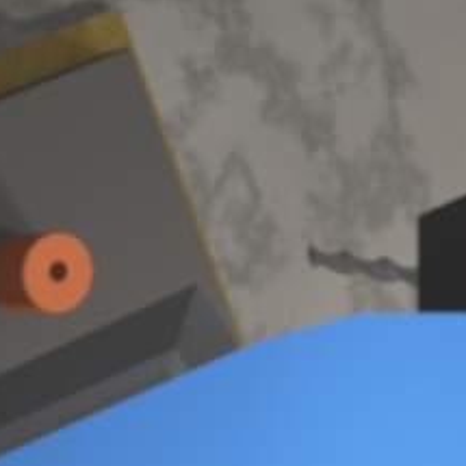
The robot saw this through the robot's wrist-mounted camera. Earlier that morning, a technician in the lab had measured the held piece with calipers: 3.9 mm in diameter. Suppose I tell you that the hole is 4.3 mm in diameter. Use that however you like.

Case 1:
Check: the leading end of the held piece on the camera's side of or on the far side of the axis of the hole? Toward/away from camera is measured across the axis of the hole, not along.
far side

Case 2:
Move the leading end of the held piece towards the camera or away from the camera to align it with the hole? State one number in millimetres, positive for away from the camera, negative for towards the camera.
-3.1

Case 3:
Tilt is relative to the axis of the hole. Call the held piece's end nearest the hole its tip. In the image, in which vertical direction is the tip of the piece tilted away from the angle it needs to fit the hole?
Up

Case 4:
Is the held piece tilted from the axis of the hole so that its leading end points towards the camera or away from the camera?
away

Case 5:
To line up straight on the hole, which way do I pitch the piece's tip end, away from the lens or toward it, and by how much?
Toward the lens, 5°
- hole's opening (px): (58, 271)
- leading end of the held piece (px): (312, 255)
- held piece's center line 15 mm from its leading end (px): (370, 266)
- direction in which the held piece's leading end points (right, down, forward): [-0.60, 0.05, 0.80]
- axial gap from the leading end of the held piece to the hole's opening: 76.0 mm
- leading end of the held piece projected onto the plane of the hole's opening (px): (71, 267)
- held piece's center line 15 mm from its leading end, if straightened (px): (377, 252)
